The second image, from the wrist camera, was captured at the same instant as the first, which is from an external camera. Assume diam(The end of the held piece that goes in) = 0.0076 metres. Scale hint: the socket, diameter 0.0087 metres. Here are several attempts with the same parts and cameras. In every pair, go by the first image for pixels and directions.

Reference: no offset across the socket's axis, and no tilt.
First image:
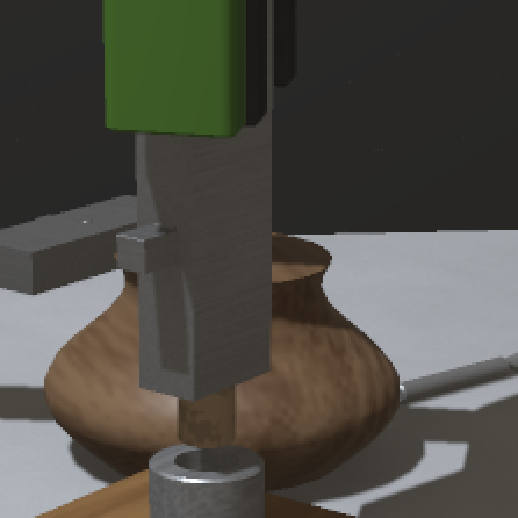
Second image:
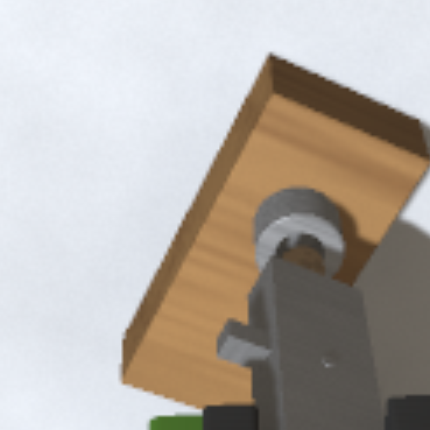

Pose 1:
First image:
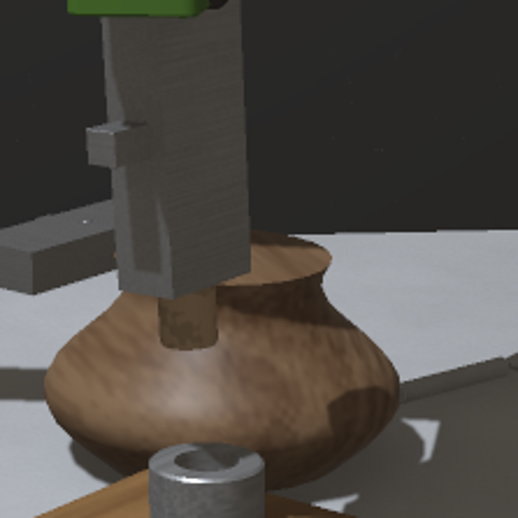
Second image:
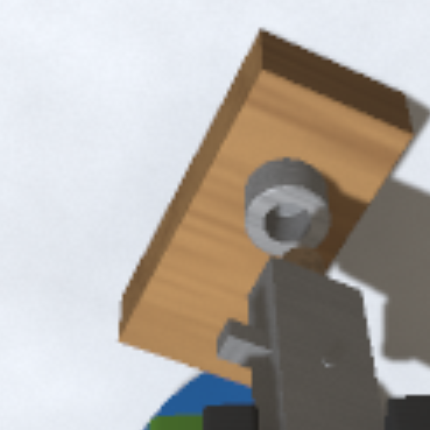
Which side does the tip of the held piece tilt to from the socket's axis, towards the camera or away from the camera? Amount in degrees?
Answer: Towards, 1.2°
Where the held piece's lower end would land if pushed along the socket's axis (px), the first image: [190, 455]
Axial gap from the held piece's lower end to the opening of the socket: 15.7 mm
